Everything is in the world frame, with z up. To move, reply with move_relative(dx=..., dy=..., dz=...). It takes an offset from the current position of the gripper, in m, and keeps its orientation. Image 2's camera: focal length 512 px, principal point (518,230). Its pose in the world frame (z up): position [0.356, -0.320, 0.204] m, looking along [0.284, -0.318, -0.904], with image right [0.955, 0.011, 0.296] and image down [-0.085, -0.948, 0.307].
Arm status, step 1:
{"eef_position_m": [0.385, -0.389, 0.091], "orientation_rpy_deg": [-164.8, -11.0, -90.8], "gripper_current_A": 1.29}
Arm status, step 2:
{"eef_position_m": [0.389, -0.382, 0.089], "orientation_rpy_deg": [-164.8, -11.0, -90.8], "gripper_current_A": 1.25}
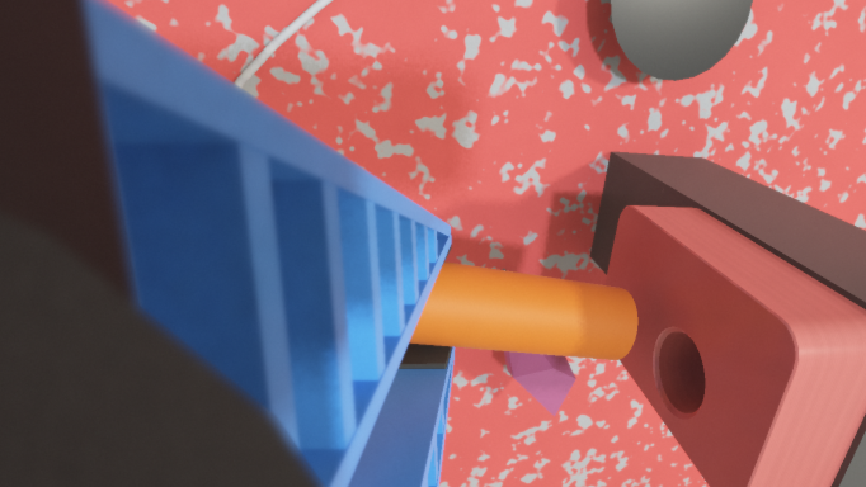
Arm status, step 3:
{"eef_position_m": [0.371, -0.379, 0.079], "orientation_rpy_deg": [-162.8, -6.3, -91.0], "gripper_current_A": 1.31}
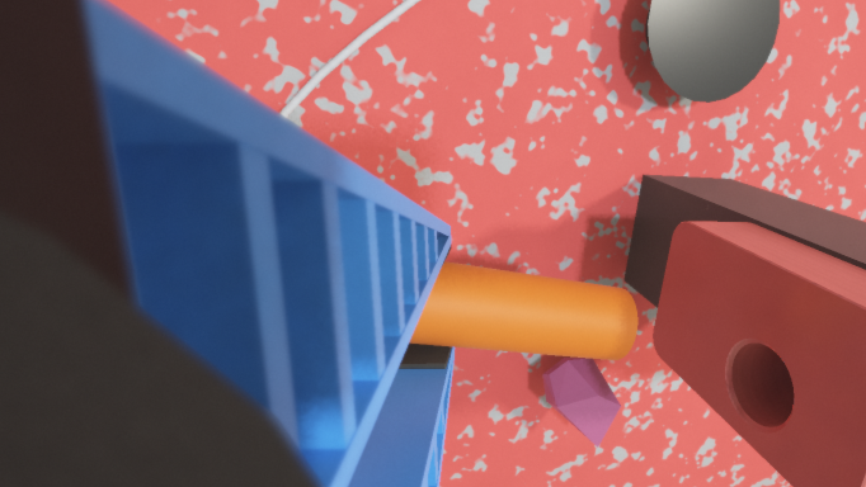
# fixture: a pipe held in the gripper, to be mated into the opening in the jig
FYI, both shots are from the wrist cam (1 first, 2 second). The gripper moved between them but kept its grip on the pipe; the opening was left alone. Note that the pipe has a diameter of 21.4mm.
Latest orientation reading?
[-162.8, -6.3, -91.0]
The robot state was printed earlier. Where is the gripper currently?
[0.371, -0.379, 0.079]
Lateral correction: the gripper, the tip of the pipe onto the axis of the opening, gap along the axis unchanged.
move_relative(dx=0.000, dy=-0.005, dz=0.029)
